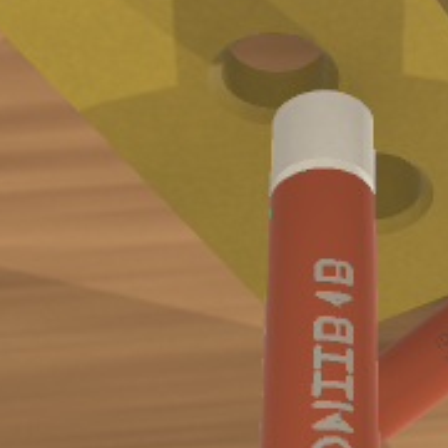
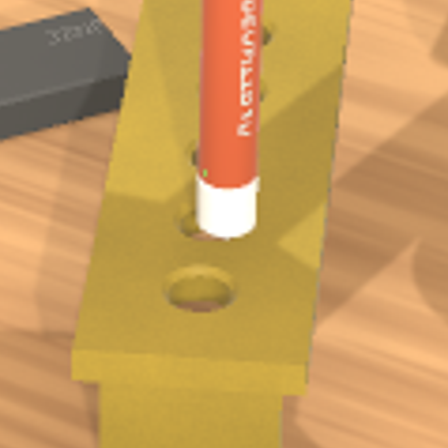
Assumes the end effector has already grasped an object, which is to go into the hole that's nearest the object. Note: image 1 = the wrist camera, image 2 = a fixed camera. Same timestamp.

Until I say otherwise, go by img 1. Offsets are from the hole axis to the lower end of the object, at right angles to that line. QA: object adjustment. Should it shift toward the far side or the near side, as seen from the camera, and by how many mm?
Near side, 2.1 mm
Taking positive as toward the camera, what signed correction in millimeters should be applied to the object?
+2.1 mm
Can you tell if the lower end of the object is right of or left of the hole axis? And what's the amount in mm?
Right, 4.3 mm
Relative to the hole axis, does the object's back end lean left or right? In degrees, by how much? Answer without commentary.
Right, 1.0°
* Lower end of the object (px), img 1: [323, 116]
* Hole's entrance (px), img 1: [273, 79]
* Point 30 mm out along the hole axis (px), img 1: [254, 379]
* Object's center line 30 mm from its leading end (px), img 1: [319, 426]
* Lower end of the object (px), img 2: [226, 224]
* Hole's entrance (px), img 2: [211, 219]
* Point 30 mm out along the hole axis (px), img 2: [214, 45]
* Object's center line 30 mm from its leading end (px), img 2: [230, 52]
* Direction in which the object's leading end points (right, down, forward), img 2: [-0.02, 0.83, 0.56]
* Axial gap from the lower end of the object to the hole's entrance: 2.1 mm
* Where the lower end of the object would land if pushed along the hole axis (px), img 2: [226, 236]
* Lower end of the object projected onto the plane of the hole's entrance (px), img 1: [323, 98]
